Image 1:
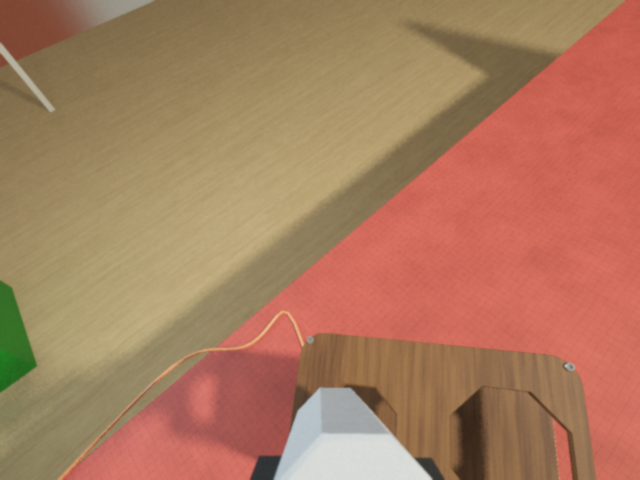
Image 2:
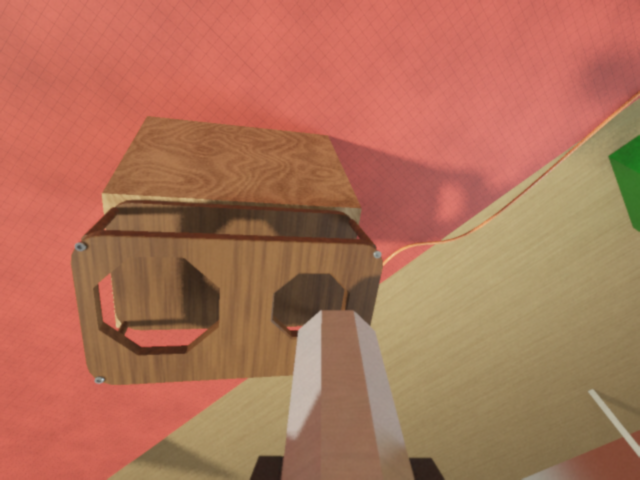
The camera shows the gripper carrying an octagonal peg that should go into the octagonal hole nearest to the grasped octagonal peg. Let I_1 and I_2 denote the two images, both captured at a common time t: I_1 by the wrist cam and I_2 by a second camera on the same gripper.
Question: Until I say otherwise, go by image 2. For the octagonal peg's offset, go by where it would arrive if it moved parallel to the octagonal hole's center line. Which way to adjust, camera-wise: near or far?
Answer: Near.
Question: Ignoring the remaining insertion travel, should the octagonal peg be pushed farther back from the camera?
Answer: No.
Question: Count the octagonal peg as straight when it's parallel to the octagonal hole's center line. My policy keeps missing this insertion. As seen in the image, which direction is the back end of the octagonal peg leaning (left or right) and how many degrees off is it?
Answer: Left, 10 degrees
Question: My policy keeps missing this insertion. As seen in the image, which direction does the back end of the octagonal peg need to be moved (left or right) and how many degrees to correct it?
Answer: Right, 10 degrees
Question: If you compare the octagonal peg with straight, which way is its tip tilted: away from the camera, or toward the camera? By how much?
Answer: Away from the camera, 10 degrees
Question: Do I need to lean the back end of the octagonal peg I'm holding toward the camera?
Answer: No.
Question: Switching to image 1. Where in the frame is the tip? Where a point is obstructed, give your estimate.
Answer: (335, 428)
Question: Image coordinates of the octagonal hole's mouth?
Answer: (356, 426)
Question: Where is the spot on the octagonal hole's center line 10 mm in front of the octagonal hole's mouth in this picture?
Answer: (354, 427)
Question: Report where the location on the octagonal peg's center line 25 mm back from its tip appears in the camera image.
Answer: (337, 440)
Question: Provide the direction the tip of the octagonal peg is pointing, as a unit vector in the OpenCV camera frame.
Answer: [0.00, 0.30, 0.95]
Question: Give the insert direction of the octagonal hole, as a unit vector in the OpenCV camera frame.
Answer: [0.21, 0.40, 0.89]
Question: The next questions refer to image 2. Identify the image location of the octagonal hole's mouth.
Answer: (310, 307)
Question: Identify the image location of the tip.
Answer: (336, 342)
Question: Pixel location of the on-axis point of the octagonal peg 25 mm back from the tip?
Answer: (338, 376)
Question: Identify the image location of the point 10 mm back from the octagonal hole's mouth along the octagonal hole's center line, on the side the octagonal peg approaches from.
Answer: (314, 317)
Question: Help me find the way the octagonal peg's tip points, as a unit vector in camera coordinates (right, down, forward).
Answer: [0.00, -0.30, 0.96]
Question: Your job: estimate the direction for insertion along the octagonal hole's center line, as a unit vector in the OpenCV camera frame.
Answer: [-0.20, -0.39, 0.90]
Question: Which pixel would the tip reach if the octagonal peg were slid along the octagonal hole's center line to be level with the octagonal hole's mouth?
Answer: (322, 307)
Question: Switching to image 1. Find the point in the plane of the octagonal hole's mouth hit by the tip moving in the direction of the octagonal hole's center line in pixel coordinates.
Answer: (344, 424)
